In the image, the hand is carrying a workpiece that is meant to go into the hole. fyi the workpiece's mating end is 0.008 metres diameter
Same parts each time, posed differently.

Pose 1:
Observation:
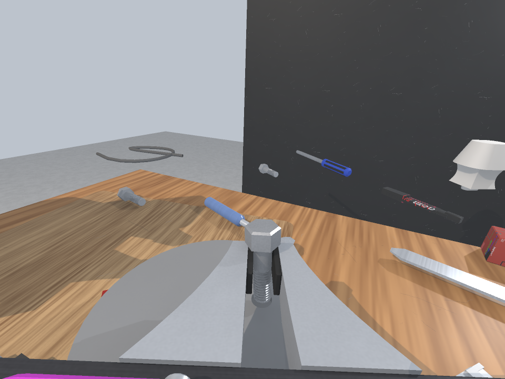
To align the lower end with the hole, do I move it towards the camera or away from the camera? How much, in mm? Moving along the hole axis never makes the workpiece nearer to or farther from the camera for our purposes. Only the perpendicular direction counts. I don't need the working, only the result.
away, 2 mm
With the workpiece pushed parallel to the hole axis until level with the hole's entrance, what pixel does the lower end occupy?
x=261, y=302
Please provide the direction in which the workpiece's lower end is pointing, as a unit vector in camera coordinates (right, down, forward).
[0.01, 0.95, 0.32]
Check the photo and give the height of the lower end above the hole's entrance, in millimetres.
4 mm

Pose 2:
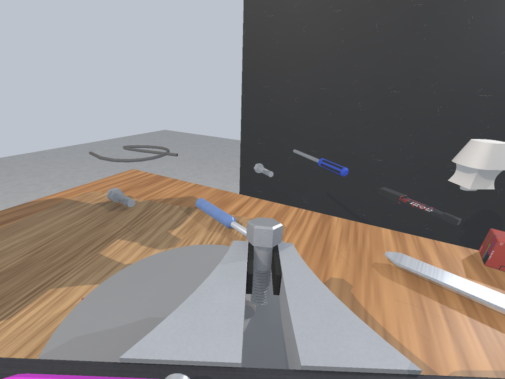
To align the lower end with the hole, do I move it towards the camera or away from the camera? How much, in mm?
towards, 1 mm
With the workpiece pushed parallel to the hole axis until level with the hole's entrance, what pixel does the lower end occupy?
x=259, y=307
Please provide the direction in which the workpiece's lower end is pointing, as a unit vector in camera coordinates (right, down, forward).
[-0.06, 0.98, 0.18]
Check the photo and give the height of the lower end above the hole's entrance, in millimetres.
4 mm

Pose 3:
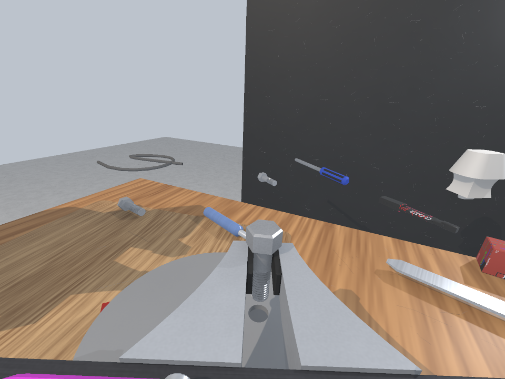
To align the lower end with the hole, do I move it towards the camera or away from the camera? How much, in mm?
0 mm
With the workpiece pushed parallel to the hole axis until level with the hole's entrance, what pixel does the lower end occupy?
x=258, y=313
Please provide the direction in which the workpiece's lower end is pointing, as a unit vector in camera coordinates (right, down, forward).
[-0.05, 0.93, 0.38]
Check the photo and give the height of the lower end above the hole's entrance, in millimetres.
11 mm

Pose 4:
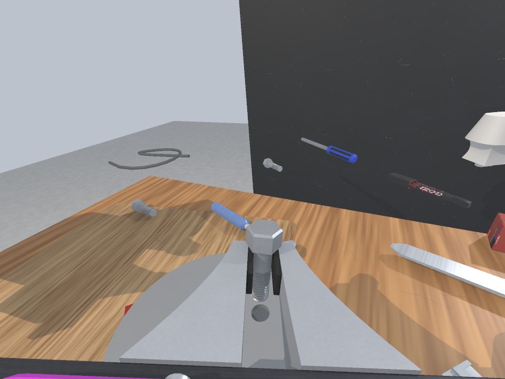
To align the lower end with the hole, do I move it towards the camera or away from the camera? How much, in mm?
away, 5 mm
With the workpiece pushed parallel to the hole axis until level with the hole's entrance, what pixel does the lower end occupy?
x=261, y=322
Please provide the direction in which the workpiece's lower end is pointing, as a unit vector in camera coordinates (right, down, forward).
[-0.05, 0.93, 0.38]
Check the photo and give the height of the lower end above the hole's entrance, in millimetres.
20 mm

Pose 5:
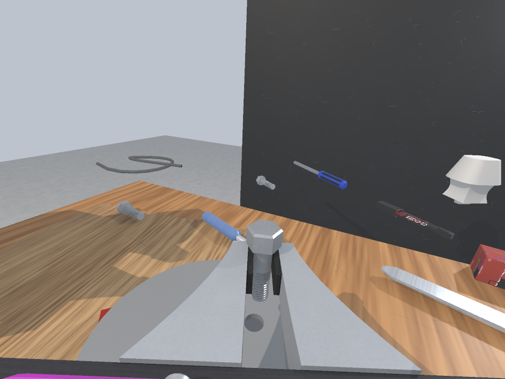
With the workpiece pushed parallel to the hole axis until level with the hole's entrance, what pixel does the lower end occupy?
x=257, y=322
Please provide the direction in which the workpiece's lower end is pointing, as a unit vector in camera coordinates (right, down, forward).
[-0.05, 0.92, 0.38]
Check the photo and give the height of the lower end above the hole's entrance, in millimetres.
17 mm

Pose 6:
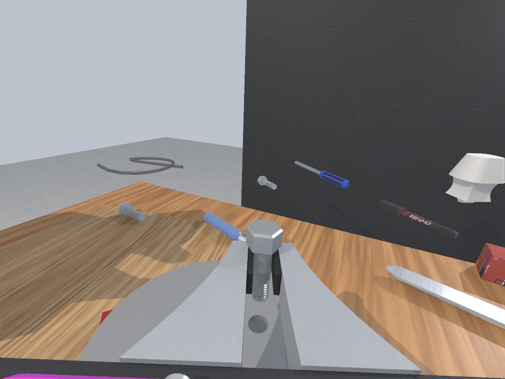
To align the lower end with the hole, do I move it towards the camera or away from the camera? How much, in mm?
towards, 1 mm
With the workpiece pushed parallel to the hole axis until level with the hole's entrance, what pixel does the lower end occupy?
x=257, y=320
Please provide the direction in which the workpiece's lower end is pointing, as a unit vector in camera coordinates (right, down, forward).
[-0.05, 0.93, 0.38]
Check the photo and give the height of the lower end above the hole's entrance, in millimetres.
16 mm
